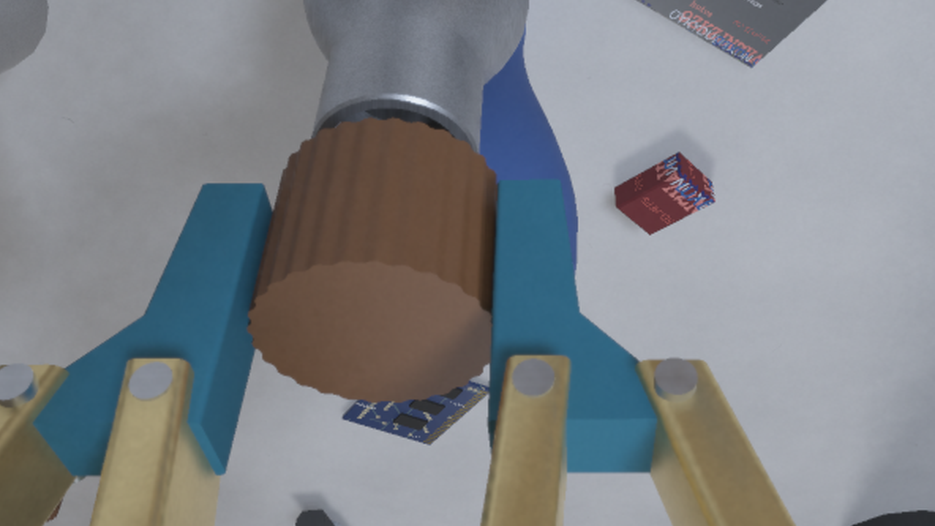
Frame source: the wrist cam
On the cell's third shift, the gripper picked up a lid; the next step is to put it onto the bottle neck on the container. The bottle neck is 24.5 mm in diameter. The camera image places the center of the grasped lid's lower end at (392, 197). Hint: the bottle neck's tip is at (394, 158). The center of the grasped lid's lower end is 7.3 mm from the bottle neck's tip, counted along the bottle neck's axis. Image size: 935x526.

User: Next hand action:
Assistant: Move the lid 0.5 mm left. Then push it straight on.
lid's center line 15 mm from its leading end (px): (381, 283)
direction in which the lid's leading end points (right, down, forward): [0.00, -0.71, 0.70]
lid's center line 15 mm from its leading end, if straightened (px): (380, 283)
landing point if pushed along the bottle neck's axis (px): (397, 159)
